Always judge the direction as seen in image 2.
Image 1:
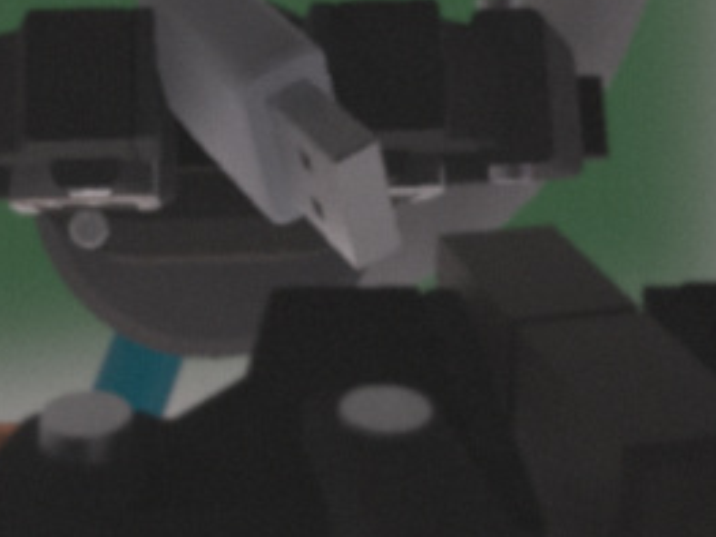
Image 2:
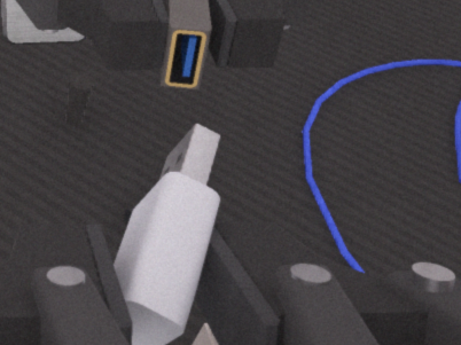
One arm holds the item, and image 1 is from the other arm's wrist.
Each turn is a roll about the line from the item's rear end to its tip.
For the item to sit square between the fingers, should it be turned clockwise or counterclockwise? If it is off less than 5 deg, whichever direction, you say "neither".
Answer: Counterclockwise
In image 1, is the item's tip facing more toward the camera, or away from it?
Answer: Toward
